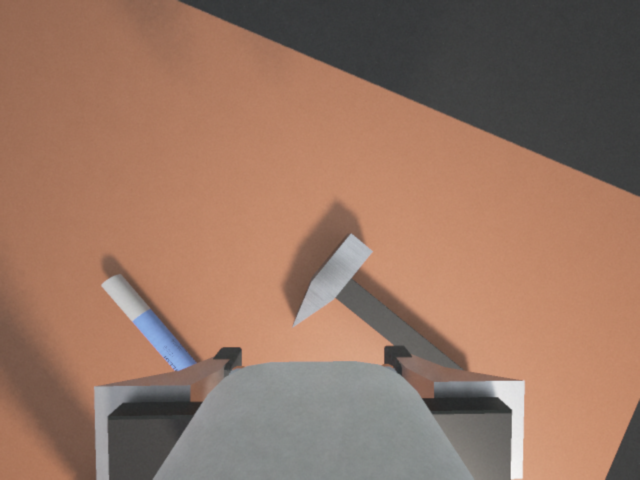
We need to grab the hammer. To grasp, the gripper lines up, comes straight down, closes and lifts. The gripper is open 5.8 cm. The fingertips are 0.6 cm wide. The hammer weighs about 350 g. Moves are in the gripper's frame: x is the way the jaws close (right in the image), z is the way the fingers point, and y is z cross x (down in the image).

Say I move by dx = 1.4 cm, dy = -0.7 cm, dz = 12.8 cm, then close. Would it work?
Yes

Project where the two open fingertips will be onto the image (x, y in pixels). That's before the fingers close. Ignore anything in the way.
[296, 281] and [362, 281]
